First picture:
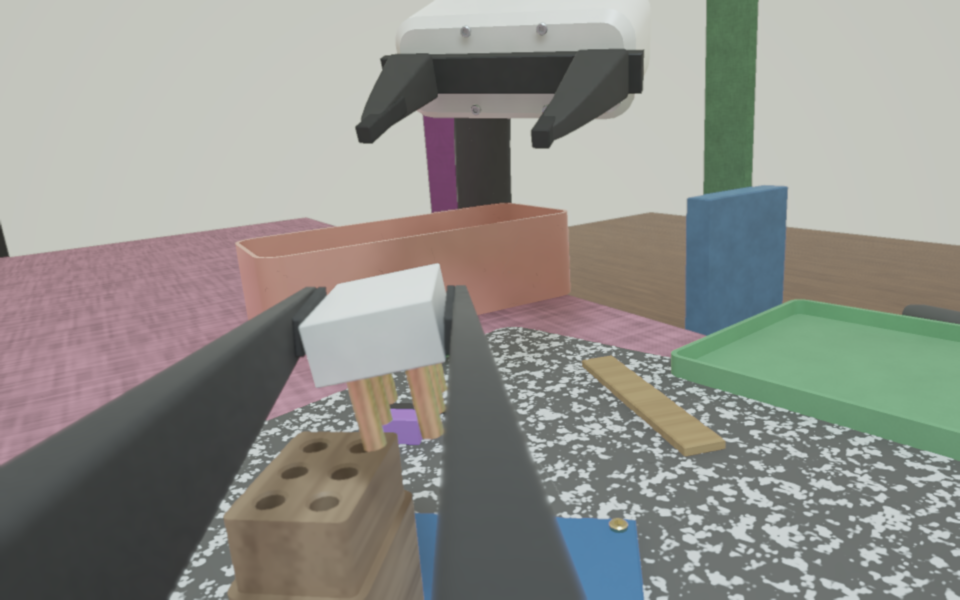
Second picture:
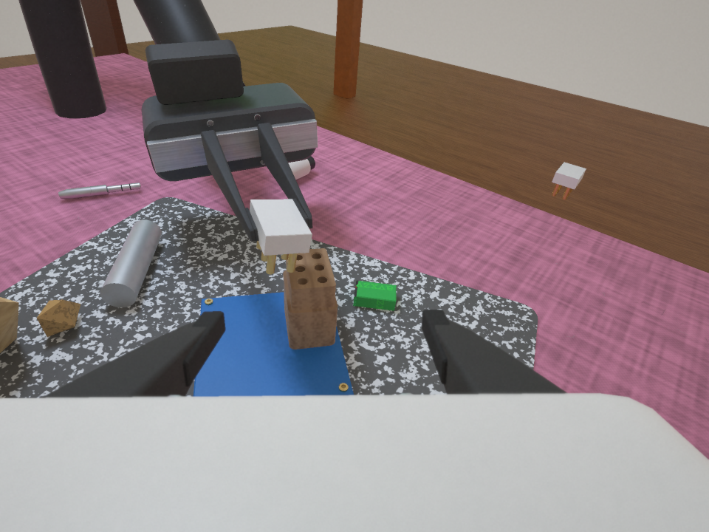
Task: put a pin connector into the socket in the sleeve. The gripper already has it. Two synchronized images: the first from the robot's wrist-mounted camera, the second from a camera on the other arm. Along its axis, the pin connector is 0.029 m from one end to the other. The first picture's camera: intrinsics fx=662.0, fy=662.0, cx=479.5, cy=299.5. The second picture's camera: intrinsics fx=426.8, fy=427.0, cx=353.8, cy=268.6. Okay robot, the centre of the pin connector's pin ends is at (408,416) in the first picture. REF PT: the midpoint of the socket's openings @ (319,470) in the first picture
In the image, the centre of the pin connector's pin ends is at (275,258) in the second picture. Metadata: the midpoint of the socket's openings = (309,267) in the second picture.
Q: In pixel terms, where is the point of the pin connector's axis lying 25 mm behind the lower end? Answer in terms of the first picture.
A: (382,309)

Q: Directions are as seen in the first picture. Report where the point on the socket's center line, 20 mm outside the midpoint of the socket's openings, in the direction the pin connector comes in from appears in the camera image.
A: (306,388)

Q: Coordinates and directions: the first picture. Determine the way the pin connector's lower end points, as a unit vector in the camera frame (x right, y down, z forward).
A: [0.20, 0.95, 0.23]

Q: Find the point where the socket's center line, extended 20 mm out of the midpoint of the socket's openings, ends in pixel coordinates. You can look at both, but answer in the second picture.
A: (310,241)

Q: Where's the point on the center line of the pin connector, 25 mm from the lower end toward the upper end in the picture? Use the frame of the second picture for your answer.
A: (279,222)

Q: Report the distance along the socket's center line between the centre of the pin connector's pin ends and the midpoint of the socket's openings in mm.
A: 12 mm

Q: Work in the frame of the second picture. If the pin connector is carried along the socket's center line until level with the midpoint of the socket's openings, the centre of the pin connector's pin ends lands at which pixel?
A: (275,273)

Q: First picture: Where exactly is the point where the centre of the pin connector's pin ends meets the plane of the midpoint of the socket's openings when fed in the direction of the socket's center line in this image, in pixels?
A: (414,463)

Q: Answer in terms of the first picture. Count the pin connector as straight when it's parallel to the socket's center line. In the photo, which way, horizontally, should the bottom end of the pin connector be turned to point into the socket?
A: Left

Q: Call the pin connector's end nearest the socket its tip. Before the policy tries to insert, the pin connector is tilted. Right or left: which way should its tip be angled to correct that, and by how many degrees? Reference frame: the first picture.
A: Left, 7.1 degrees

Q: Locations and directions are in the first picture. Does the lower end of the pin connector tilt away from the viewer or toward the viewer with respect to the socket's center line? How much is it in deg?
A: toward, 3.1°

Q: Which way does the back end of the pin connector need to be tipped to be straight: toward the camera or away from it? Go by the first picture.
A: The back end needs to be tipped toward the camera.

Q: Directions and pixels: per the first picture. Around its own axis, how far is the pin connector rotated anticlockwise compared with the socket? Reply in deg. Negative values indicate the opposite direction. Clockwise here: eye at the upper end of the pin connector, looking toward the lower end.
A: 10.4

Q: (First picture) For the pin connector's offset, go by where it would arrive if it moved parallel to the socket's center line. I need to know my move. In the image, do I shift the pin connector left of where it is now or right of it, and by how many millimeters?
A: Left of it, 21 mm
